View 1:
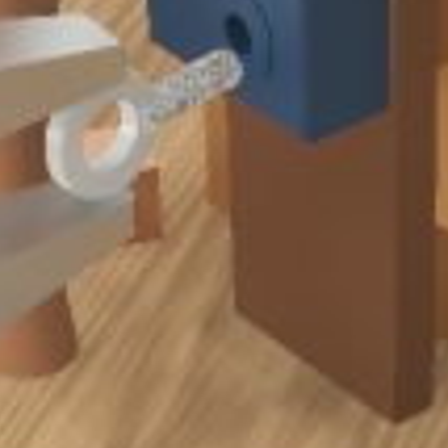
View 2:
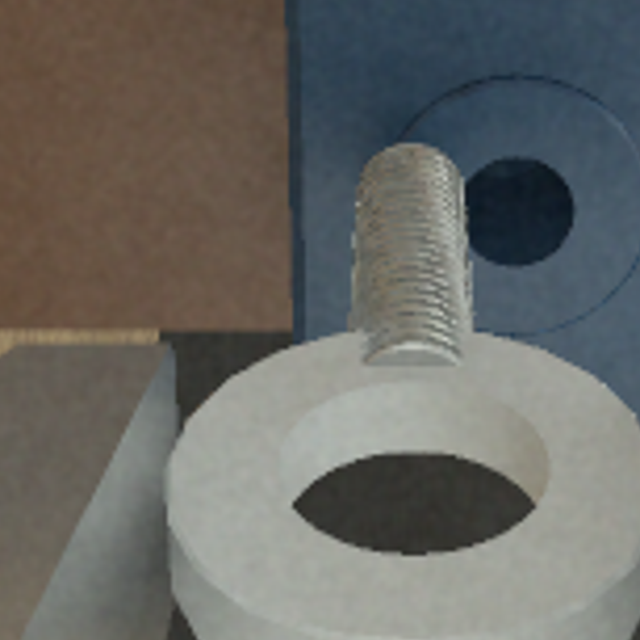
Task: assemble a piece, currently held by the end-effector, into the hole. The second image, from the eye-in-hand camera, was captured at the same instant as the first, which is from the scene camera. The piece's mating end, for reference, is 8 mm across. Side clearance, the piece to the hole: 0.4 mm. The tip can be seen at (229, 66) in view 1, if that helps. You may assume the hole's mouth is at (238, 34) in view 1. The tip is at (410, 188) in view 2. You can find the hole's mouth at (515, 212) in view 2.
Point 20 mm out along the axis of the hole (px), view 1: (158, 67)
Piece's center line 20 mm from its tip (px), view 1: (157, 103)
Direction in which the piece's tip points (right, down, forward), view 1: [0.69, -0.49, 0.53]
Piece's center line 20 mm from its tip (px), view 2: (411, 341)
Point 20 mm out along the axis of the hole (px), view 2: (535, 336)
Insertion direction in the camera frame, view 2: [0.00, -0.28, 0.96]
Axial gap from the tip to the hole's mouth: 0.0007 m
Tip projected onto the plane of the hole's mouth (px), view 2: (410, 184)
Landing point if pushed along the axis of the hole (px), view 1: (232, 65)

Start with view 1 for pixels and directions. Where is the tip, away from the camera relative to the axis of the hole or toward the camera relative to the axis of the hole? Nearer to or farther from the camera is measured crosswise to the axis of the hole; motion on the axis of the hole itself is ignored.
Away

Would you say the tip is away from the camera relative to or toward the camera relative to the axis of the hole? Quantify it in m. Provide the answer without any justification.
0.0063 m away

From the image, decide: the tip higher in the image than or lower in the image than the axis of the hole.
Lower

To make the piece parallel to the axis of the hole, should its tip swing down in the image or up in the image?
Down

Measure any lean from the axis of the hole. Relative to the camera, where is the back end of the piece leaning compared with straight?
Toward the camera

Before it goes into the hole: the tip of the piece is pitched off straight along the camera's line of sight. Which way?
Away from the lens
